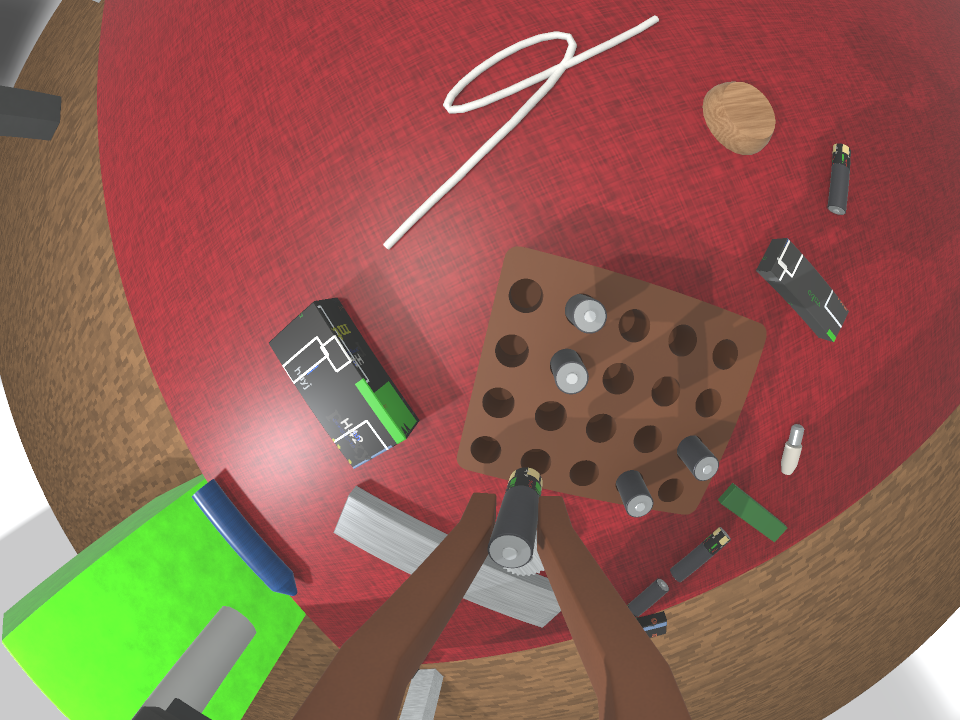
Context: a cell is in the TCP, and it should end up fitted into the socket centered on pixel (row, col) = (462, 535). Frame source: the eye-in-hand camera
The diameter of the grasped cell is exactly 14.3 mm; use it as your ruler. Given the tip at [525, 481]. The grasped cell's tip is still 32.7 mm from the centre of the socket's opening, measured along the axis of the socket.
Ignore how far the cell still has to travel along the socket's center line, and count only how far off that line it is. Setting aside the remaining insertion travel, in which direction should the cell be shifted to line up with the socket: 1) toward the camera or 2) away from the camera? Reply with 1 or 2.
2

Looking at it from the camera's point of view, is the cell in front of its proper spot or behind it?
front

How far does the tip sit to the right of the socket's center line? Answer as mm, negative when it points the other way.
-4.7

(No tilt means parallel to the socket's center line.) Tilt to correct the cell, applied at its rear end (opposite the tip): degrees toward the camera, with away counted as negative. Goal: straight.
-5°

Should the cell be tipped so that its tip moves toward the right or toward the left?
Its tip should move toward the left.

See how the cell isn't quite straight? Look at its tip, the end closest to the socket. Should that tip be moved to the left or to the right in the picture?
Left

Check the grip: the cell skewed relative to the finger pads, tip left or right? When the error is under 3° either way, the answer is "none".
right

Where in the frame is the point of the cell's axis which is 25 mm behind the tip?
[519, 511]

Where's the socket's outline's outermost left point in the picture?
[520, 462]

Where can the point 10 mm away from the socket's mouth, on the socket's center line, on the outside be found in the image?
[536, 472]

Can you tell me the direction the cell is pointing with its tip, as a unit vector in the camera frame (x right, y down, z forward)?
[0.20, -0.15, 0.97]

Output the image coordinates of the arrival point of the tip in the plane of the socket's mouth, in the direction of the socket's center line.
[526, 448]
